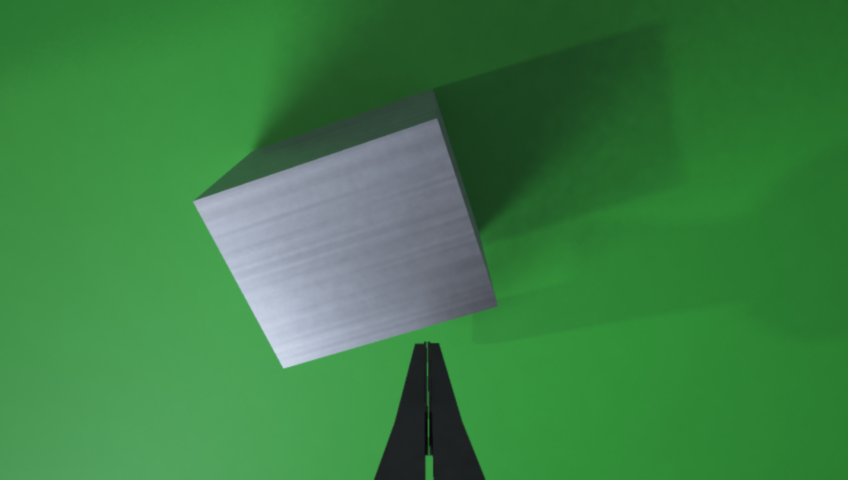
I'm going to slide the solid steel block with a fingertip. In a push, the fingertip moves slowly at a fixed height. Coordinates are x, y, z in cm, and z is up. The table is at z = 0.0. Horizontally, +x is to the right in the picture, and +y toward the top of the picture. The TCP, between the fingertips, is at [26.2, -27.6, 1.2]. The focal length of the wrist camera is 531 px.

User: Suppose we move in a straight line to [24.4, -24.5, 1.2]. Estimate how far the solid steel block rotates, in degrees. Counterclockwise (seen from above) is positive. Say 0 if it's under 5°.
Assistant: -20

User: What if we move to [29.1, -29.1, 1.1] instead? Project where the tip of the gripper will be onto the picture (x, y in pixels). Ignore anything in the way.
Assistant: [528, 402]

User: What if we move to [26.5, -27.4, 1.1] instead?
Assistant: [437, 350]

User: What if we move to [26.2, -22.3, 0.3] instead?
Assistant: [427, 161]

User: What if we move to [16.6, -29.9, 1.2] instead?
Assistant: [94, 426]

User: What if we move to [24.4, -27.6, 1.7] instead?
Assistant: [357, 374]
